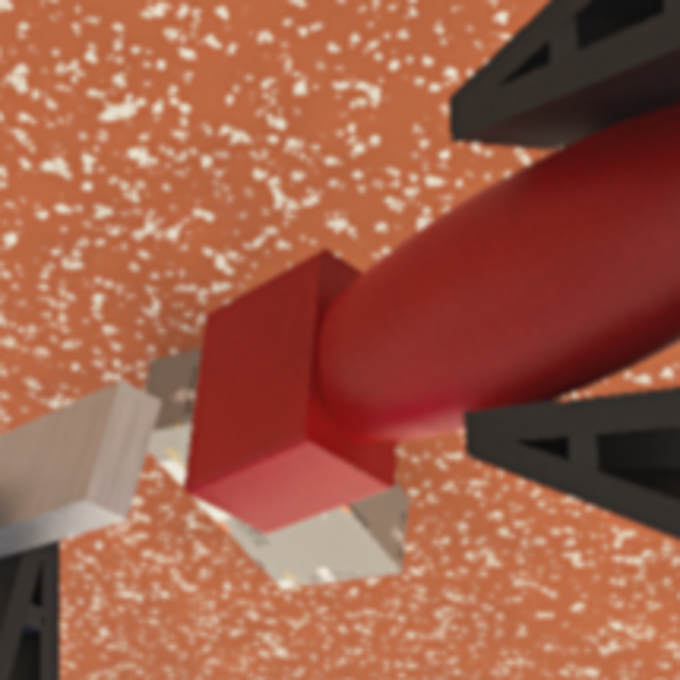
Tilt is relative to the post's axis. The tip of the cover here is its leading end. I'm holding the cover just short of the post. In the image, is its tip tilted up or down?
Down
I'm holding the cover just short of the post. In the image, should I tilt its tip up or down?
Up
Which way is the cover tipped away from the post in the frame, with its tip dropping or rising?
dropping
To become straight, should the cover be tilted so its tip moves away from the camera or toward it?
It should be tilted so its tip moves away from the camera.
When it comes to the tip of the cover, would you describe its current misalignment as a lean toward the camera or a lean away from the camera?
Toward
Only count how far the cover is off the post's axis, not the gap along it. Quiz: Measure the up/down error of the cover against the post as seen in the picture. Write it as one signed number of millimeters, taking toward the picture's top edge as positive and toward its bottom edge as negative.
-1.8 mm
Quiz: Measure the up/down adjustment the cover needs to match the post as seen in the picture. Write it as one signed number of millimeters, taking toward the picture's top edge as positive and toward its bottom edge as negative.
+1.8 mm
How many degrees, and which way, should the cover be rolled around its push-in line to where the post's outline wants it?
2° clockwise.
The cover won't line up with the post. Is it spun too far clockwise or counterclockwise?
It's spun 2° too far counterclockwise.
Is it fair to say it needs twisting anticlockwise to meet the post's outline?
No
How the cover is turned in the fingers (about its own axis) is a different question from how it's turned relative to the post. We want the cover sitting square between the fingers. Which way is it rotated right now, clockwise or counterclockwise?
Right now it's rotated clockwise, by 26°.
